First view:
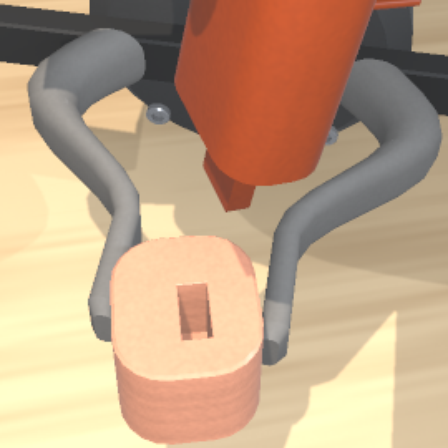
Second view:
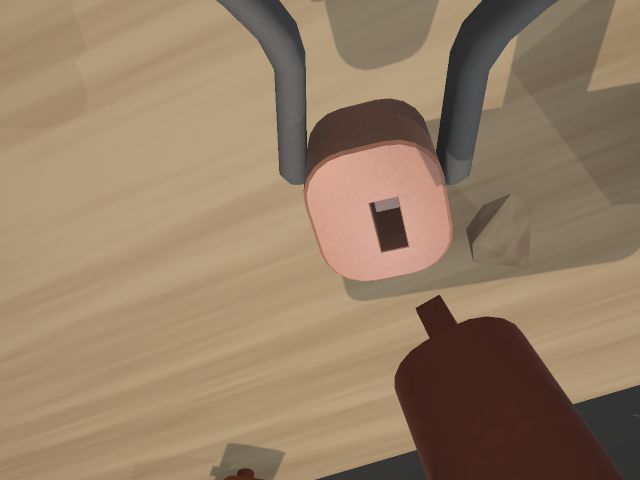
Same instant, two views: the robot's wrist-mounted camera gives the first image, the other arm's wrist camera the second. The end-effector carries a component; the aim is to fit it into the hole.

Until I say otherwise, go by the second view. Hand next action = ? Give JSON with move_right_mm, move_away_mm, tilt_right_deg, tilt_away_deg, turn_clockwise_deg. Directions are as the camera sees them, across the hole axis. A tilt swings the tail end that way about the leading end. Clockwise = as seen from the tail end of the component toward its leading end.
{"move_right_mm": -3.9, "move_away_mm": 0.9, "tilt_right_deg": -10, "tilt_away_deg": 0, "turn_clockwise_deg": 16}
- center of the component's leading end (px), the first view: [225, 187]
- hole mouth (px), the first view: [194, 310]
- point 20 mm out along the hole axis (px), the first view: [192, 208]
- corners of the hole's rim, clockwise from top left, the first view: [176, 284], [206, 282], [213, 336], [181, 339]
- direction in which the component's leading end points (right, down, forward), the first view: [-0.19, 0.76, 0.62]
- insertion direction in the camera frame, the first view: [-0.01, 0.76, 0.65]
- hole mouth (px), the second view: [389, 225]
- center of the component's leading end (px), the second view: [440, 322]
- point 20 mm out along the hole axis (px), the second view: [404, 319]
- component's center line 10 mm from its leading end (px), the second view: [476, 389]
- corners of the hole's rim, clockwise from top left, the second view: [369, 203], [397, 197], [408, 246], [381, 252]
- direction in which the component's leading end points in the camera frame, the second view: [-0.16, -0.51, 0.84]
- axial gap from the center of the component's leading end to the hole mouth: 22.3 mm
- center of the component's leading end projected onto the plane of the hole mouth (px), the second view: [415, 215]
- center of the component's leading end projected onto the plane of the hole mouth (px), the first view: [223, 302]
